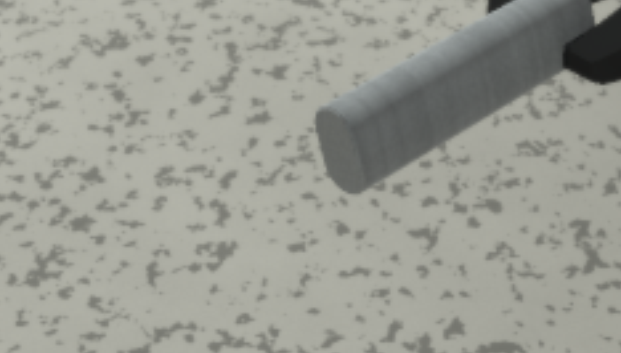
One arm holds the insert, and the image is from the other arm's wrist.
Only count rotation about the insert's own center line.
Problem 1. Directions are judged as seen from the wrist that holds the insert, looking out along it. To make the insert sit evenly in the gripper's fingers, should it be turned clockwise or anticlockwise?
Anticlockwise
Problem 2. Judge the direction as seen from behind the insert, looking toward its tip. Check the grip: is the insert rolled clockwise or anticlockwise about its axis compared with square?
Clockwise
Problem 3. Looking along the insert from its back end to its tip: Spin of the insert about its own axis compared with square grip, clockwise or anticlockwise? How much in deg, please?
18° clockwise
